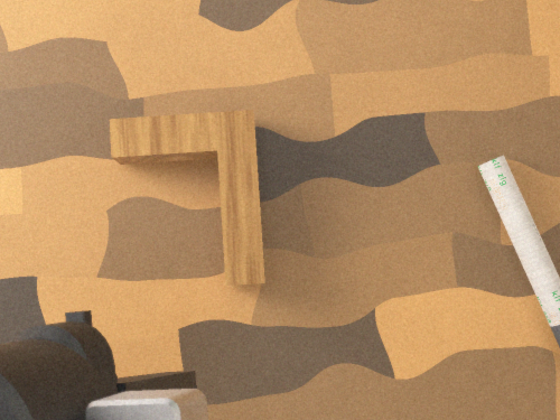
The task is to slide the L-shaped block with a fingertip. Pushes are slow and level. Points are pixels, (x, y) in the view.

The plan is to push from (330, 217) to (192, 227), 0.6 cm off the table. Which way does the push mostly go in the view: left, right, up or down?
left

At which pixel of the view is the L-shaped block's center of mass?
(212, 176)

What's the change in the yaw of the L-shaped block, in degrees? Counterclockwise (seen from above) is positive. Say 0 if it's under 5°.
-48
